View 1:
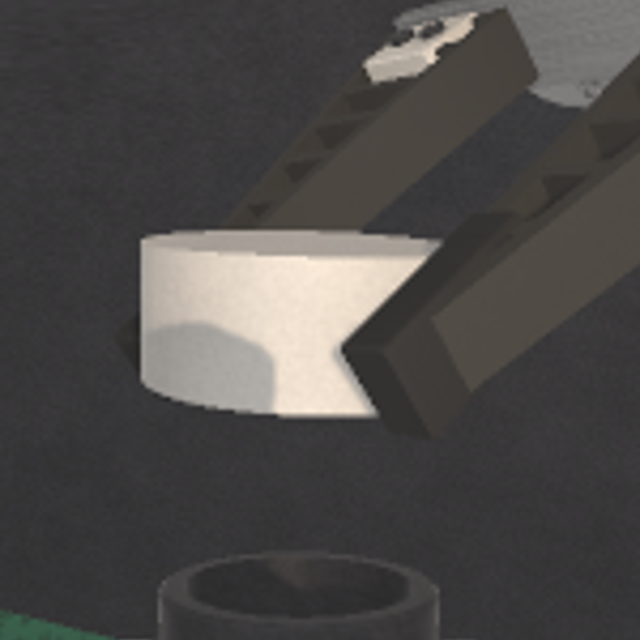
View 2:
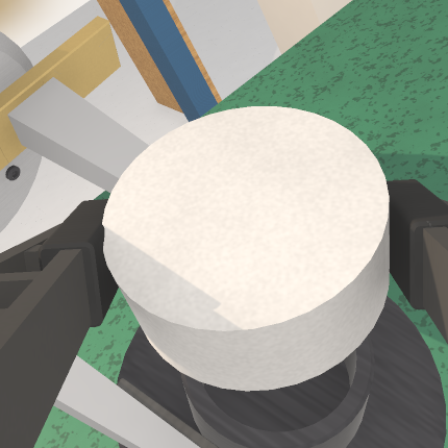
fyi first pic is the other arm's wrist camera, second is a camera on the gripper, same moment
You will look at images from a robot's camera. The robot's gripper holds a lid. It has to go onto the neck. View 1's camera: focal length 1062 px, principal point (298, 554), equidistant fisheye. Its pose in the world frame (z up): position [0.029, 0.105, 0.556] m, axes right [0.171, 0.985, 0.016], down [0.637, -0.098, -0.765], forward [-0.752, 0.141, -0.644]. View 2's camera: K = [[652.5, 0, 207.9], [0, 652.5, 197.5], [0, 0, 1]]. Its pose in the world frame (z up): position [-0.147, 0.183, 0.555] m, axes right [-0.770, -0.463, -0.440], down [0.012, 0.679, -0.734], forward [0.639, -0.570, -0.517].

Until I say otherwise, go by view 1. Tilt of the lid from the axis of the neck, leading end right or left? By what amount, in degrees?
Left, 1.5°

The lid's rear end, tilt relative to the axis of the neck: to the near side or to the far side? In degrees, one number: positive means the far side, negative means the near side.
-7.6

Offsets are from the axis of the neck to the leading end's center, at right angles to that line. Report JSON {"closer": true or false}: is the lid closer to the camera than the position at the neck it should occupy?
{"closer": true}

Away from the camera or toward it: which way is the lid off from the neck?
toward
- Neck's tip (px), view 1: (298, 584)
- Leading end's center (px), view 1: (304, 377)
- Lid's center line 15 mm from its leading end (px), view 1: (308, 260)
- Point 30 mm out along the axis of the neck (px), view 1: (300, 359)
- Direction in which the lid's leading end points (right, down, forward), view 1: [-0.03, 0.93, 0.36]
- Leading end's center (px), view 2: (257, 271)
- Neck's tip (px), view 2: (275, 351)
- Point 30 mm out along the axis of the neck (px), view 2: (274, 270)
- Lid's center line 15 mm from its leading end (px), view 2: (242, 213)
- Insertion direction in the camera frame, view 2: [0.09, 0.62, 0.78]
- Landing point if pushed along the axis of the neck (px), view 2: (261, 346)
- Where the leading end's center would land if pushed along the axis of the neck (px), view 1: (303, 589)

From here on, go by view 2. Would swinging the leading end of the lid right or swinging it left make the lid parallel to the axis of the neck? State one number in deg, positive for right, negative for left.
-7.1

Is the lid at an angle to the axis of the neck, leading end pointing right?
Yes

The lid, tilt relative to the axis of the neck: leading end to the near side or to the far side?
Near side

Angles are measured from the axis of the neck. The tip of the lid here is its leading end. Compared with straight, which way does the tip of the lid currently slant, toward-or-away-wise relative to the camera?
Toward the camera
